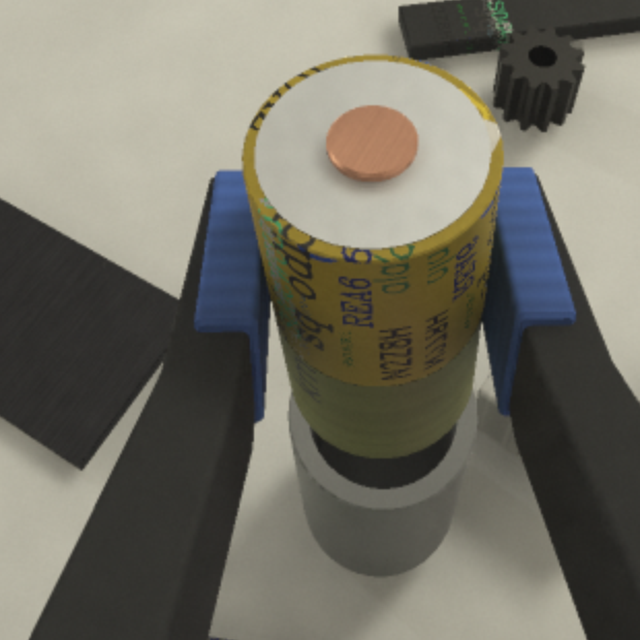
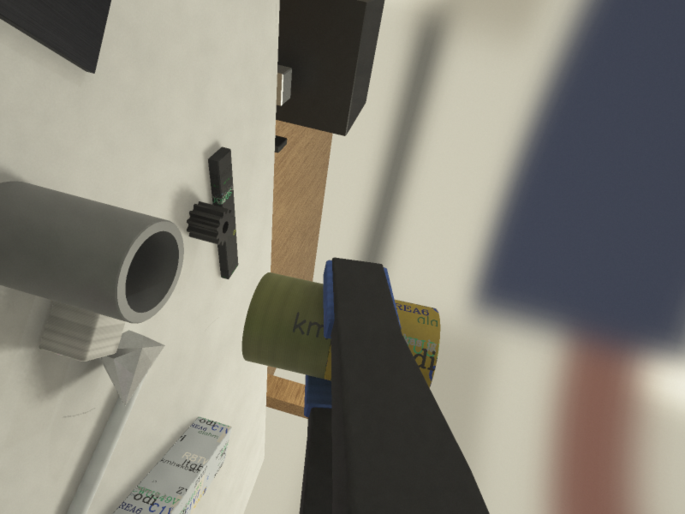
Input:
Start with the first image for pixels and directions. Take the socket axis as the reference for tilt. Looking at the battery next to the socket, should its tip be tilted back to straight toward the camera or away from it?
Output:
Its tip should be tilted back away from the camera.
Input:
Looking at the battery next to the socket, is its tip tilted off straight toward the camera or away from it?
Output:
Its tip is tilted off toward the camera.
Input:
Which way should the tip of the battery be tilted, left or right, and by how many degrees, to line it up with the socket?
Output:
Left, 2.0 degrees
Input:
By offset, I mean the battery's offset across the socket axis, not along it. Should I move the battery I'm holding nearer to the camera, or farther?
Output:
I should move it farther.
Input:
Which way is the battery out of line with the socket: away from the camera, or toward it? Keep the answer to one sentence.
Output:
It is out of line toward the camera.
